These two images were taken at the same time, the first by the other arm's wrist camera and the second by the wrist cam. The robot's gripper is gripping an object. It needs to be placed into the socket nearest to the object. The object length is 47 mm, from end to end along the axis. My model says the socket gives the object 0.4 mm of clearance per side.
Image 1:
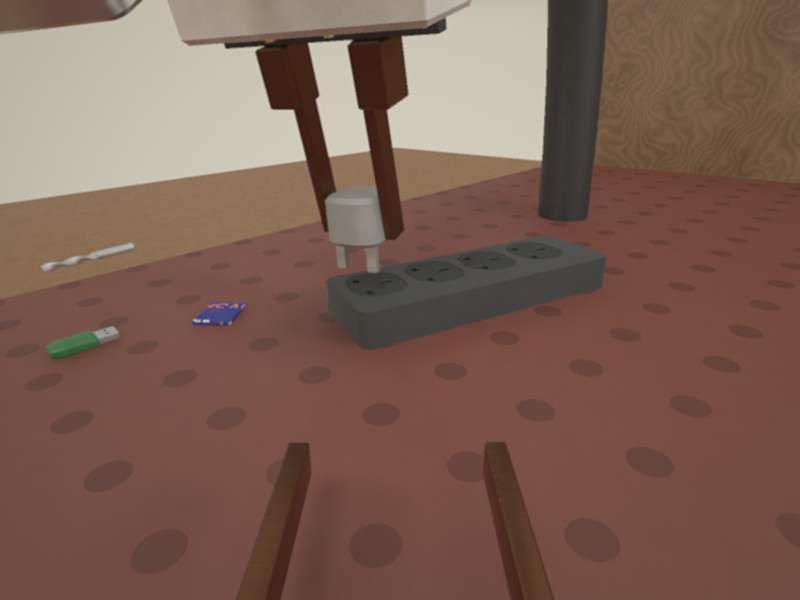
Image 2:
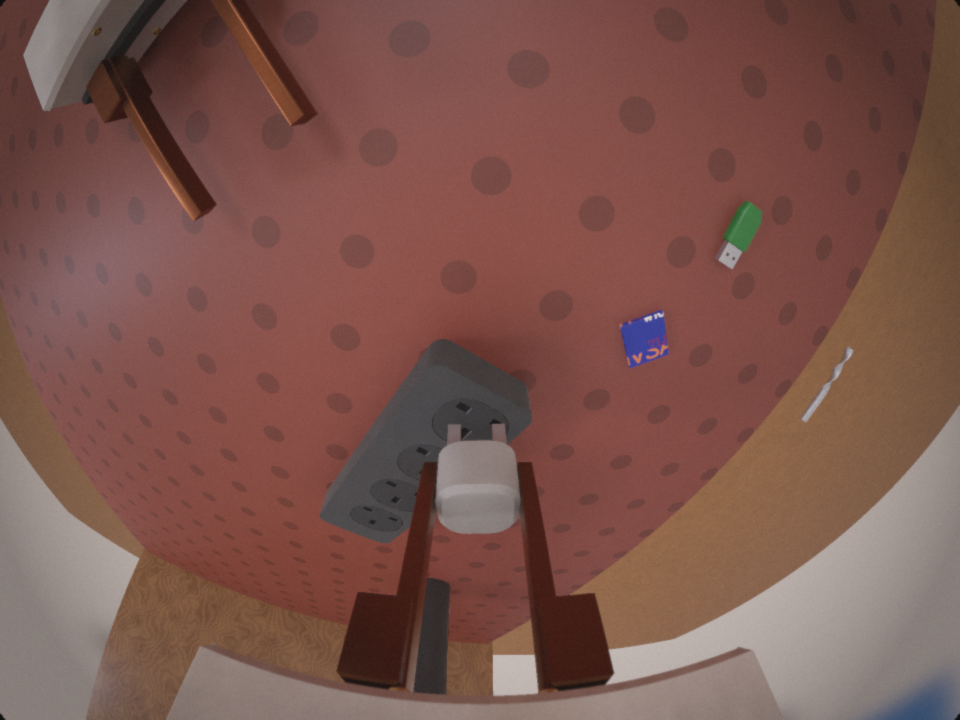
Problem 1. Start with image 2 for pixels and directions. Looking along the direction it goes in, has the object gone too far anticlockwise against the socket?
Yes
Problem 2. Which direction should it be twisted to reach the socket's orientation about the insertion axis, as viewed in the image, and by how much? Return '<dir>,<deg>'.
clockwise,35.3
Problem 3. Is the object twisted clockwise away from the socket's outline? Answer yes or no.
No
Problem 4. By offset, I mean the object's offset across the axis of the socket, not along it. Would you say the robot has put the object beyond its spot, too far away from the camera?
No
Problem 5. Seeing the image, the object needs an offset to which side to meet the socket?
The left
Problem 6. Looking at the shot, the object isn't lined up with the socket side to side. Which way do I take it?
Left
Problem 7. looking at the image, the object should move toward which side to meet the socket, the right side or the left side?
the left side
